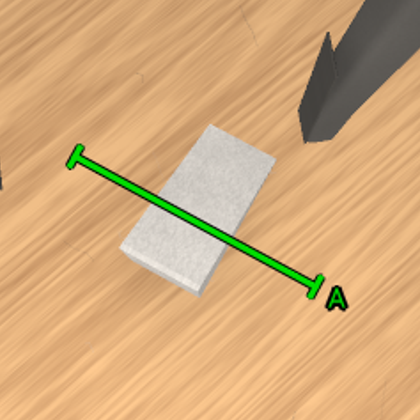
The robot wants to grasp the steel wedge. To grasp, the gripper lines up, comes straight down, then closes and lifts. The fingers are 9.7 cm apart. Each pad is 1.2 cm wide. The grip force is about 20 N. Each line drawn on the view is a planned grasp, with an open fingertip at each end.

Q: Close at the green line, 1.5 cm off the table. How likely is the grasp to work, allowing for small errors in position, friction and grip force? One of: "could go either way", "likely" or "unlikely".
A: likely
